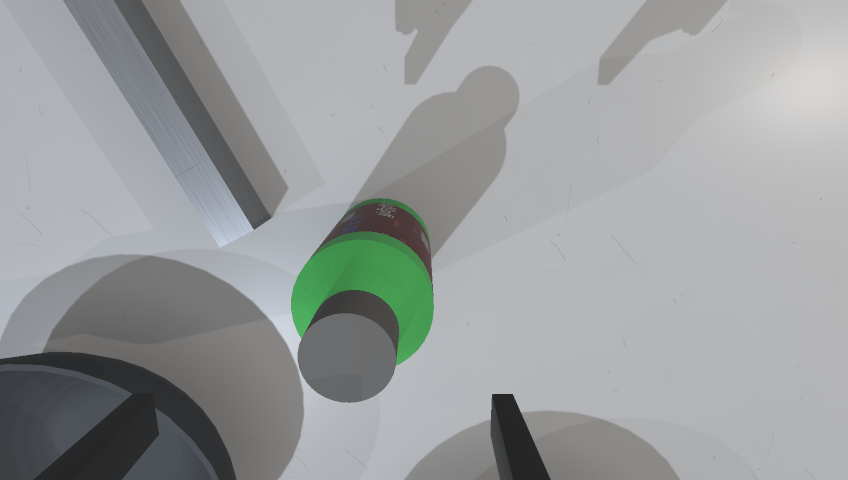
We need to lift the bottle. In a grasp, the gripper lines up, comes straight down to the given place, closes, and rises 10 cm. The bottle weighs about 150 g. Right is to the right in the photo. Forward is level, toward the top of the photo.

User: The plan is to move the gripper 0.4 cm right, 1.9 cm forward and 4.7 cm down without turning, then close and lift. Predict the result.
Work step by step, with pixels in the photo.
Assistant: Open fingertips: [237, 276] and [485, 276]
Their height above the table: 10.0 cm
Way in: clear.
The fingers overlap it by 2.4 cm from their tips.
They meet a corner or a slope.
That's too steep for friction to hold.
Answer: It slips out as the fingers close.
